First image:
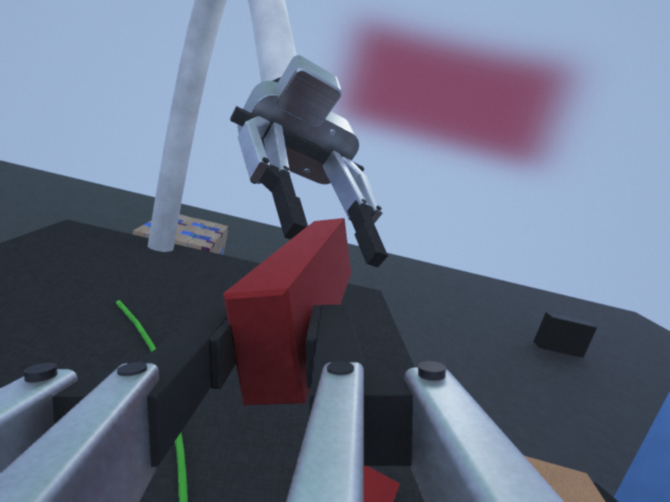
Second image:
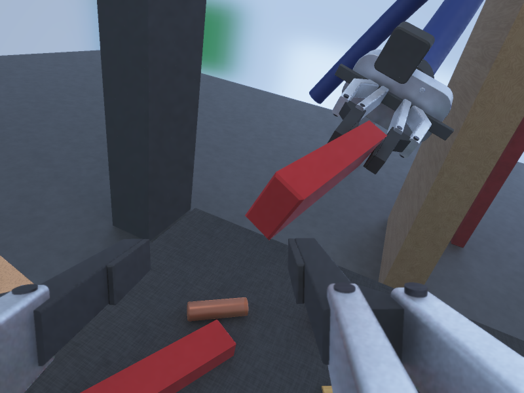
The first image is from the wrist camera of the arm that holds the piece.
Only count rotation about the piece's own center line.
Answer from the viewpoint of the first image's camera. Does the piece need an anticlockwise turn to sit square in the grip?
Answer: no

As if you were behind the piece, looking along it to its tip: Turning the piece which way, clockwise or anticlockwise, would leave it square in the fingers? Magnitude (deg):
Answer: 7 deg clockwise

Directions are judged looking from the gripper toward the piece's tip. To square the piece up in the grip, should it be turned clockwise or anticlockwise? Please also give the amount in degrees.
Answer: 7 deg clockwise

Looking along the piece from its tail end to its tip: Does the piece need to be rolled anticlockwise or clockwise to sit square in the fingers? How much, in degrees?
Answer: 7 deg clockwise

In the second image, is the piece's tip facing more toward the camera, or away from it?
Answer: toward
